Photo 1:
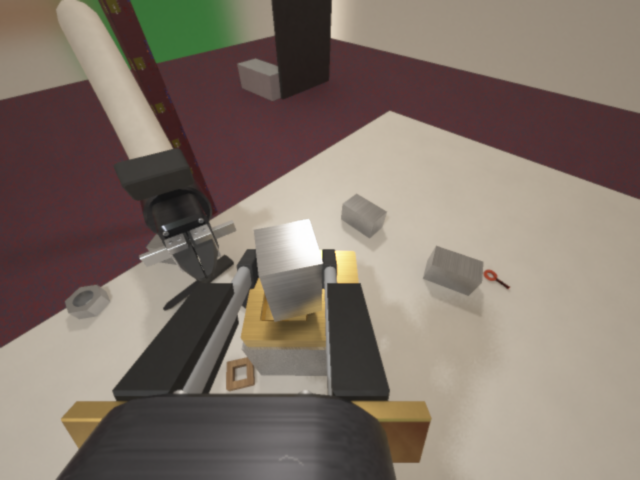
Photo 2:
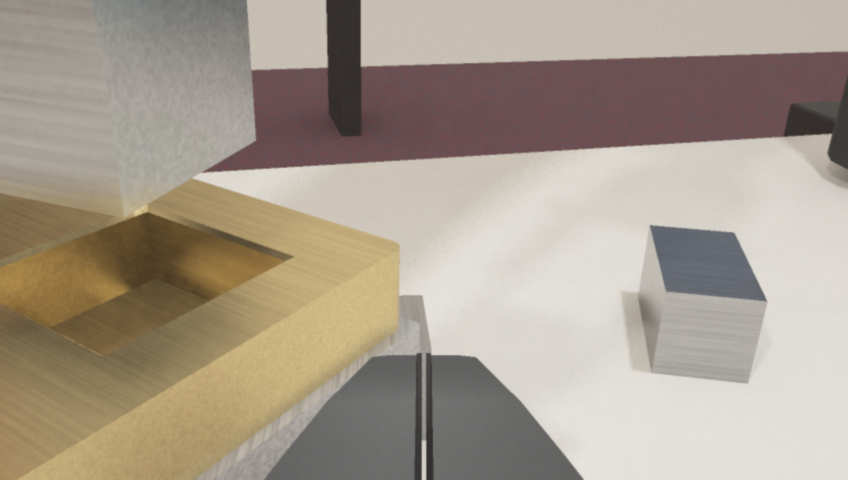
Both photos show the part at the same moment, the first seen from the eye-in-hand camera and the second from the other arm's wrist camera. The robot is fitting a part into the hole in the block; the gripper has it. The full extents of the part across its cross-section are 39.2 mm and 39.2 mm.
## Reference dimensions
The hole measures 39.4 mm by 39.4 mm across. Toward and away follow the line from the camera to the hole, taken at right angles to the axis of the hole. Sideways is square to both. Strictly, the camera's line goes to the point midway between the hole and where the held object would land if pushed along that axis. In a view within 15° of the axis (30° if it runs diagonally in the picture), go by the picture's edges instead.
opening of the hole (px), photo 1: (285, 299)
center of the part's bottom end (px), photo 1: (294, 295)
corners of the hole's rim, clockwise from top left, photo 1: (267, 280), (307, 280), (306, 319), (260, 319)
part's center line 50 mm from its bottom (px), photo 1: (288, 261)
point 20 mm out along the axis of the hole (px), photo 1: (283, 288)
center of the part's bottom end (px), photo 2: (104, 158)
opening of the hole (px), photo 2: (129, 266)
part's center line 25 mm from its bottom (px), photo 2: (82, 16)
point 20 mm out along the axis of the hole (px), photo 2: (113, 160)
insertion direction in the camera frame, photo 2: [-0.03, 0.91, 0.42]
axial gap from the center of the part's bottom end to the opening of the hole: 17.2 mm
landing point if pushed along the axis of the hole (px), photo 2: (117, 244)
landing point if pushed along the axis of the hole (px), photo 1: (295, 303)
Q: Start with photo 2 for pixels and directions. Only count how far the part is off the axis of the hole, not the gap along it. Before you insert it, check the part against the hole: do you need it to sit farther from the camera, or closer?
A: Closer
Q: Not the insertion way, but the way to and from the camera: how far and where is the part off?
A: 10.5 mm too far from the camera
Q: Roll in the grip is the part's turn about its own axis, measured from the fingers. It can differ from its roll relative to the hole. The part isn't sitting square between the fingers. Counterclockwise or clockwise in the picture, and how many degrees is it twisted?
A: Counterclockwise, 14°
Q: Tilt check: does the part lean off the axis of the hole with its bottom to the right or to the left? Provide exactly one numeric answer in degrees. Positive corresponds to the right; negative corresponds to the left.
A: 0
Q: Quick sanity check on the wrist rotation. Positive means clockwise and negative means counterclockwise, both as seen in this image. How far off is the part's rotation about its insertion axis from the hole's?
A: -14°
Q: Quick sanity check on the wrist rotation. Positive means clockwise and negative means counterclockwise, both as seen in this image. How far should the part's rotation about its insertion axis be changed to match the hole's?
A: 14°
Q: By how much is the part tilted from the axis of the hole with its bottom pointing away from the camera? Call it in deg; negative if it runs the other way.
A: 1
